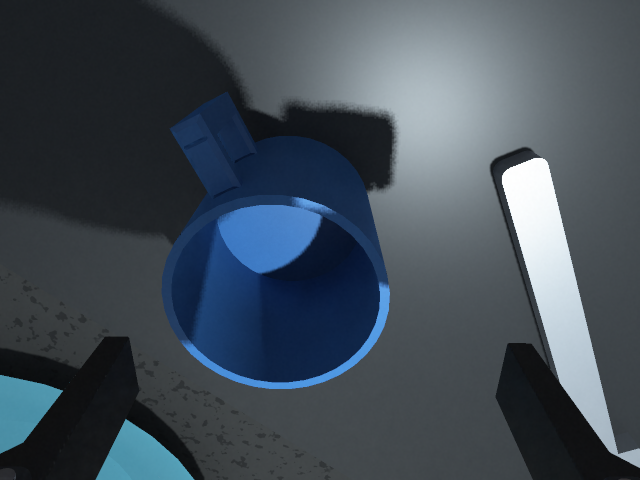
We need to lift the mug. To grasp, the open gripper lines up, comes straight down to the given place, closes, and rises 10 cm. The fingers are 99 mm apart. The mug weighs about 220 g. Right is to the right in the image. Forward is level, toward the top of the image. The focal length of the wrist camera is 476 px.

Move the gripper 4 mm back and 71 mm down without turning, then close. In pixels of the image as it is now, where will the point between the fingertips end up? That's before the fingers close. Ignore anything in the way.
(320, 260)

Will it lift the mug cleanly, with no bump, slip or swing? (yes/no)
no
